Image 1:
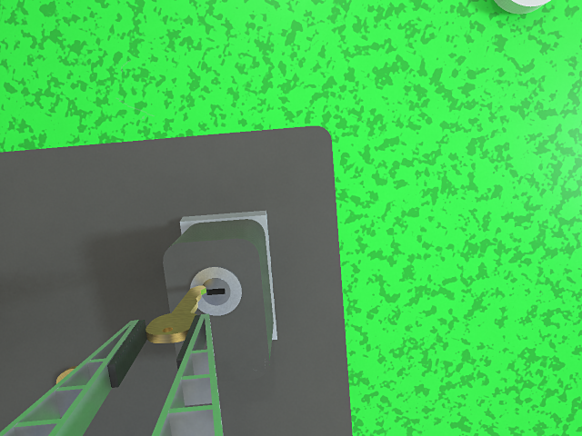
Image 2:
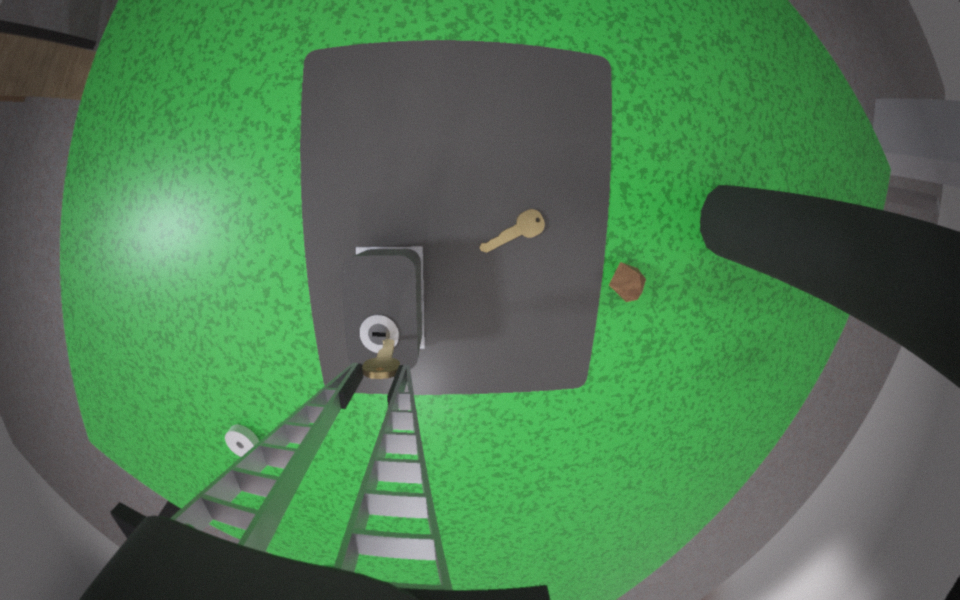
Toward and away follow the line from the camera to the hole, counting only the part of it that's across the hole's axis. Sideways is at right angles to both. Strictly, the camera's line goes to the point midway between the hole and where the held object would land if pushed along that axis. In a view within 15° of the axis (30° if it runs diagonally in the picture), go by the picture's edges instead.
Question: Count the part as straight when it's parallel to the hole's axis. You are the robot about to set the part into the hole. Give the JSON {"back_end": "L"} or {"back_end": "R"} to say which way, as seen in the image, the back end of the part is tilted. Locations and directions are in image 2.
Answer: {"back_end": "R"}

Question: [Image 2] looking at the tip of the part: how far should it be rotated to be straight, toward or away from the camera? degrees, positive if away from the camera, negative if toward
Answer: -2°

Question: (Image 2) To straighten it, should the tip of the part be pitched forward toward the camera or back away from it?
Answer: The tip should be pitched forward toward the camera.

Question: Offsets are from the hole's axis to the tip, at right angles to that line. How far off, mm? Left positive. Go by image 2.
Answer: -7.2 mm

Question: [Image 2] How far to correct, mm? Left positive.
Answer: 7.2 mm
